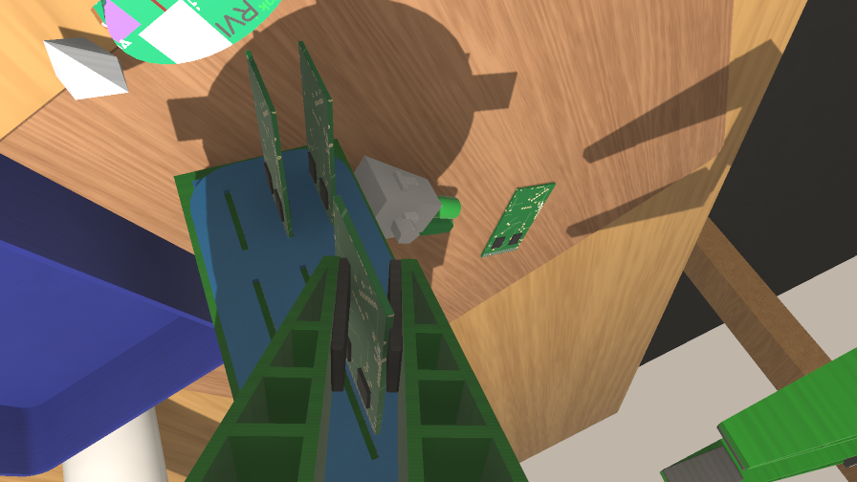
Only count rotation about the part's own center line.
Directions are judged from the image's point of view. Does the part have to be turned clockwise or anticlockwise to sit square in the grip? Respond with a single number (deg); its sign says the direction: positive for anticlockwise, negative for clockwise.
-23
